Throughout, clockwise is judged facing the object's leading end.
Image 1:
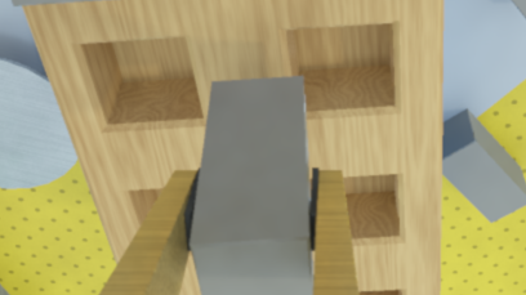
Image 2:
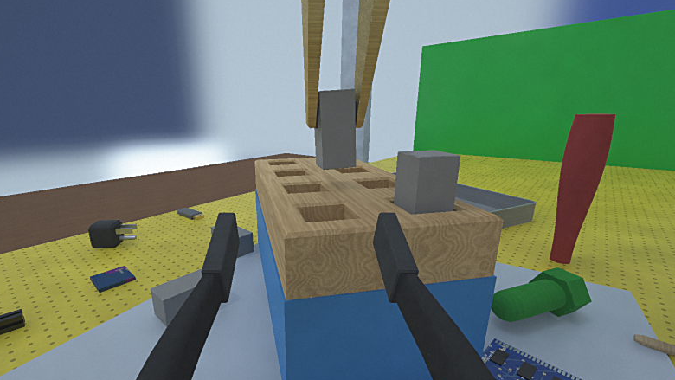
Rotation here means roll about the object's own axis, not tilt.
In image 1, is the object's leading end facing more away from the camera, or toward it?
Away

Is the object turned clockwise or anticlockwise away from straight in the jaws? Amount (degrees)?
Clockwise, 2 deg
